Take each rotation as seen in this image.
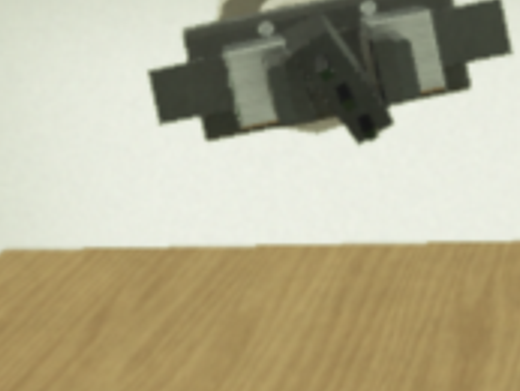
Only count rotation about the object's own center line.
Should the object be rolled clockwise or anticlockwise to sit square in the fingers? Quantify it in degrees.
23 deg clockwise
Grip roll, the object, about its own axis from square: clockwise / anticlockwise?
anticlockwise
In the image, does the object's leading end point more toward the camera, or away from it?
toward
